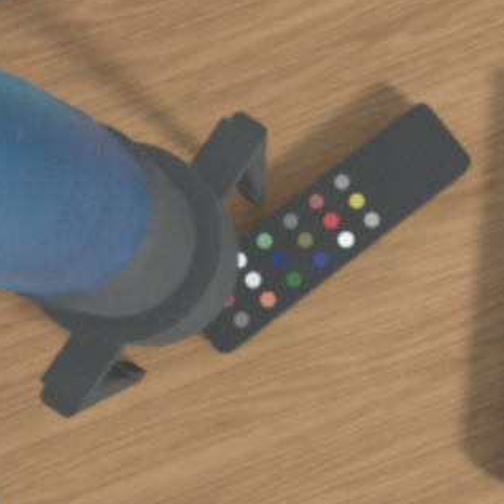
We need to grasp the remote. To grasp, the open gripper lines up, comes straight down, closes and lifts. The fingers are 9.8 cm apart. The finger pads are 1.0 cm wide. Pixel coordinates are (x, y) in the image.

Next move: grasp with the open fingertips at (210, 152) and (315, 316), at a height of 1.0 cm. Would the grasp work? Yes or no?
Yes
